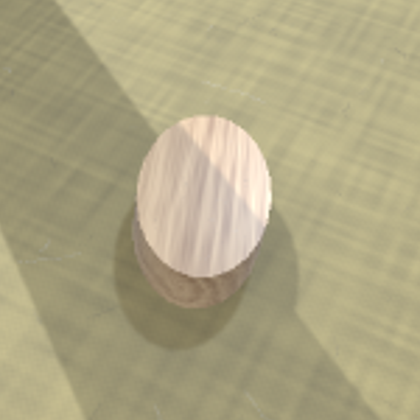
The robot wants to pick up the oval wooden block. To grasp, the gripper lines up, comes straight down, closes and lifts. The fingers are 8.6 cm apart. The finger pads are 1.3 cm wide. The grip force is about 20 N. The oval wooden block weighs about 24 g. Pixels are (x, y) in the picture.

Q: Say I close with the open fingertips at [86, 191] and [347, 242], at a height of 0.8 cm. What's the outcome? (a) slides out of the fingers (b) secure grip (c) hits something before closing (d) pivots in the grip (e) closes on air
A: b
